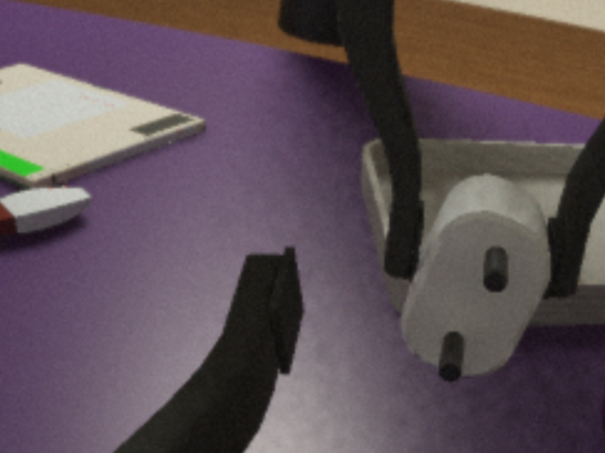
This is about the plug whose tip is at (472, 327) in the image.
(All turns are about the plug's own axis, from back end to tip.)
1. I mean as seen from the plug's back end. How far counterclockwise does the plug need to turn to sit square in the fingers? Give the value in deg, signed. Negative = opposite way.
-17

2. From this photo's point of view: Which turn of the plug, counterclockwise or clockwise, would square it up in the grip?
Counterclockwise

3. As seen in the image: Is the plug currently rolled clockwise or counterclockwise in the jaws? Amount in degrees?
17° clockwise
